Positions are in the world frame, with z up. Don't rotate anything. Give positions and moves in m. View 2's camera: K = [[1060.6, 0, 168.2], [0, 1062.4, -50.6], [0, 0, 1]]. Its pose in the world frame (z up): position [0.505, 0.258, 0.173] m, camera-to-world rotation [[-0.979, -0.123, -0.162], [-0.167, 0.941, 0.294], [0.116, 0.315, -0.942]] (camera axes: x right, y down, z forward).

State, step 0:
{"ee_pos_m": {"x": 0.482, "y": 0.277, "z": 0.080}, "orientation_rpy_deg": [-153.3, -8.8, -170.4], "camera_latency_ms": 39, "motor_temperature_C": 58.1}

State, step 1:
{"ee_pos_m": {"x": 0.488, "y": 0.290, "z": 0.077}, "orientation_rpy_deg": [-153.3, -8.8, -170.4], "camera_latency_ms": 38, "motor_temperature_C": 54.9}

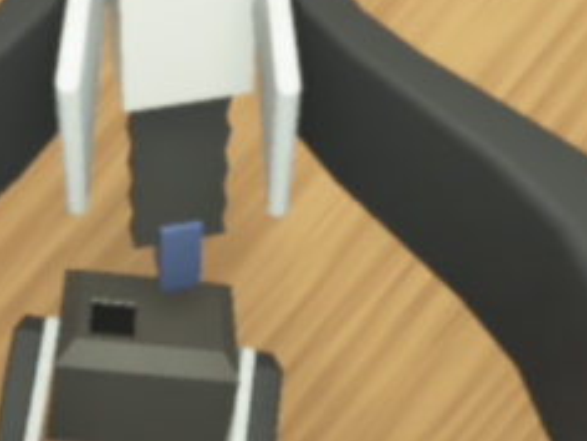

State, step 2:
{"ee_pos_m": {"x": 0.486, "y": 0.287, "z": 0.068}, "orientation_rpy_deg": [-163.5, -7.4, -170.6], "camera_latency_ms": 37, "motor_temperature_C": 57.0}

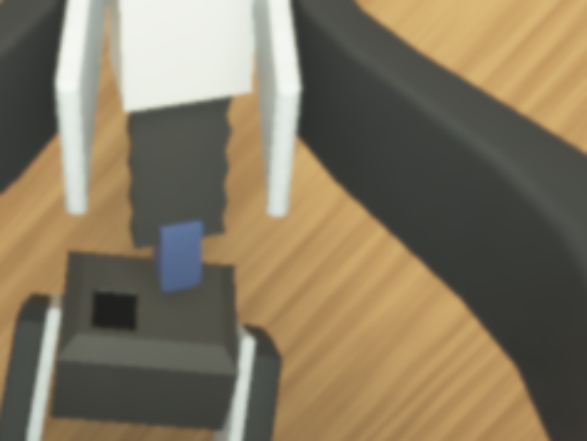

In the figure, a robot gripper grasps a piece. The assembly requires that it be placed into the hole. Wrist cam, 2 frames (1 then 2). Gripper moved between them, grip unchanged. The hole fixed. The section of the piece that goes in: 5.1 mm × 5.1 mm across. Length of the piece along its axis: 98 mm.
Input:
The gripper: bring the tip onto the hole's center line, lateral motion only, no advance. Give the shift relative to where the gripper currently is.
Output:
{"x": 0.007, "y": 0.000, "z": -0.001}
